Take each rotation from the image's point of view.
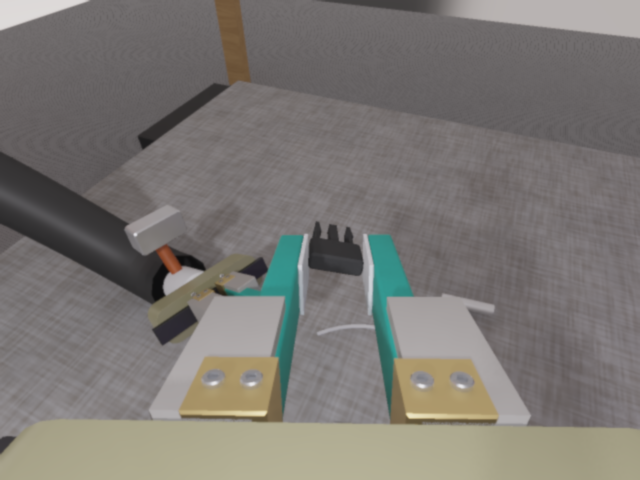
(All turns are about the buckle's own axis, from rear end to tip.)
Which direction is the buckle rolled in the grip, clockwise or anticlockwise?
Clockwise
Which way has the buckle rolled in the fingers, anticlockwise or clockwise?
Clockwise
